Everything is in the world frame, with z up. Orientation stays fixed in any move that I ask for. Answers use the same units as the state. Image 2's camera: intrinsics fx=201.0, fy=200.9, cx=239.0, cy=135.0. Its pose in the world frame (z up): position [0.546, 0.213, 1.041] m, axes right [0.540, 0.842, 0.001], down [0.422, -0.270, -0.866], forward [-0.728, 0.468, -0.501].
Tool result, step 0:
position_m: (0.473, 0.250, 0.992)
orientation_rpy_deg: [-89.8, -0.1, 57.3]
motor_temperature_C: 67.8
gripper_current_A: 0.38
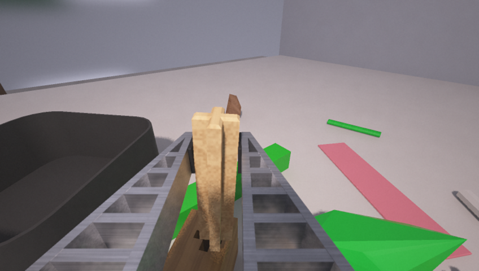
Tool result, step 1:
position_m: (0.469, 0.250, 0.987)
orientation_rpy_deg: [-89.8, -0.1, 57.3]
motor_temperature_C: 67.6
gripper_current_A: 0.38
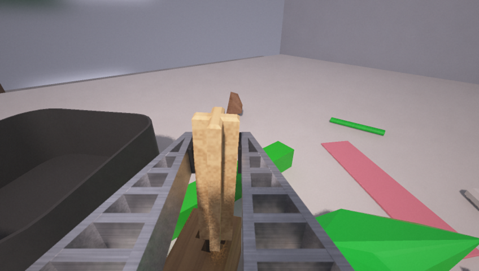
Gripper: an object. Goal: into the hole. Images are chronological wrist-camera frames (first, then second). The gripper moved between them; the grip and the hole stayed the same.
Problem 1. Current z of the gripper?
0.987 m

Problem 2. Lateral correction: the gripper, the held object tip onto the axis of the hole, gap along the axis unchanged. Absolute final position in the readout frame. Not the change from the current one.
(0.464, 0.248, 0.987)

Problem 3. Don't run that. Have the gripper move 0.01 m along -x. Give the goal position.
(0.459, 0.250, 0.987)
